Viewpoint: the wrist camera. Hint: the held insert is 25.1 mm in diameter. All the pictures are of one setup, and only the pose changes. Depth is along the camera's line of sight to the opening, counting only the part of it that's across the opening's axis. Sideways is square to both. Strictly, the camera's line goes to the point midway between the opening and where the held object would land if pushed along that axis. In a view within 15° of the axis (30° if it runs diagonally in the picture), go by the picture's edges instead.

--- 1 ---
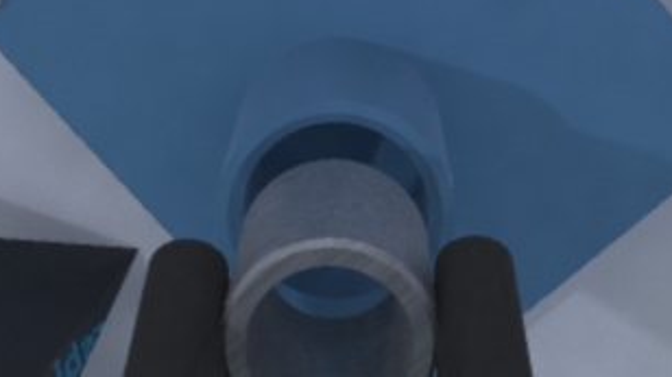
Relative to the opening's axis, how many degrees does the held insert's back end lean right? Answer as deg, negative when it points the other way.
0

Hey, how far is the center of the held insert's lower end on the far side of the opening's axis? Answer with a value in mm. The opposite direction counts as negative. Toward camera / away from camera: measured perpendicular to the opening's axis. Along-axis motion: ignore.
0.0

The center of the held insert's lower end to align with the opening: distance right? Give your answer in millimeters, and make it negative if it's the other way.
0.0

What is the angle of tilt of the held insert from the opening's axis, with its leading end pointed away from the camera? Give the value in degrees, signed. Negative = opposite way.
0
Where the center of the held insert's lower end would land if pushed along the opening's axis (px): [335, 217]

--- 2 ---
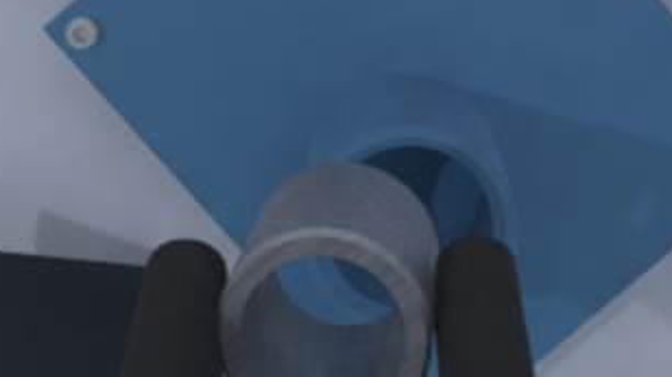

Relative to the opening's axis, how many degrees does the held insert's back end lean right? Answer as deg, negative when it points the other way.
-5

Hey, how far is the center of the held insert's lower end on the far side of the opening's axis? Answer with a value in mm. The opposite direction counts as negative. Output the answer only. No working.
-8.7

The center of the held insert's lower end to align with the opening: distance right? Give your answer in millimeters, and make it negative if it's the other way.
9.5

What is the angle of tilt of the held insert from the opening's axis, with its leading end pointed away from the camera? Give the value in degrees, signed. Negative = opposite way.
1
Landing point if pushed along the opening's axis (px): [347, 180]

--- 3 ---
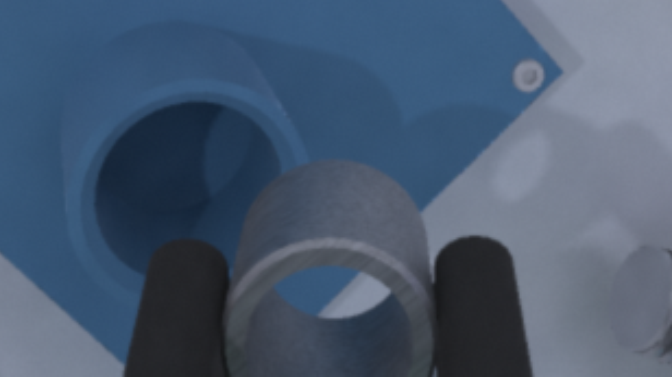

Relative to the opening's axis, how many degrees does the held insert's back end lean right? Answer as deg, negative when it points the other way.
-14

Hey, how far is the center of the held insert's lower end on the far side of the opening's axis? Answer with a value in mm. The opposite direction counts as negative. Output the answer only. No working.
9.6

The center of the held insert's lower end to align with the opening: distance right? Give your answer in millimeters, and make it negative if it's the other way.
-14.5
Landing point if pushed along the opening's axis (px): [311, 208]
